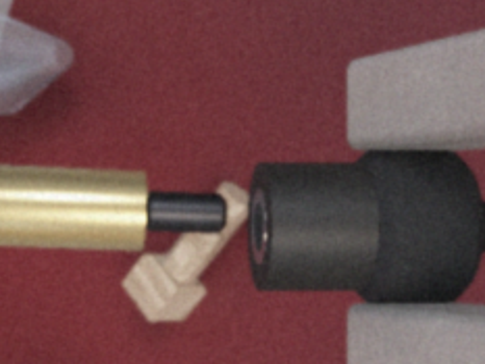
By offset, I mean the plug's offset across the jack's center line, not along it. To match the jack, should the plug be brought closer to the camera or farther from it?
Closer
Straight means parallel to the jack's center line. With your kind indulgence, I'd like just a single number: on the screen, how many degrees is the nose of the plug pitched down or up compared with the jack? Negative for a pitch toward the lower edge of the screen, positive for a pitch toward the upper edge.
-2°
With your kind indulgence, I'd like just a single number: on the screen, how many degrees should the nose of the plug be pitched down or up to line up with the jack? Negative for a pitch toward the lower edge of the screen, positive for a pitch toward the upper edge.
+2°
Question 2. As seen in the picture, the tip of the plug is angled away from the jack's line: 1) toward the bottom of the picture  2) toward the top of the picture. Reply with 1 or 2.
1
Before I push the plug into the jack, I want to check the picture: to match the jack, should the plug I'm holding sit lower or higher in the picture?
lower
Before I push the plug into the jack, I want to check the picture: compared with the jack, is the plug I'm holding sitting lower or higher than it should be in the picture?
higher
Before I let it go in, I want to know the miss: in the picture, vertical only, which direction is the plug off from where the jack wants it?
Up
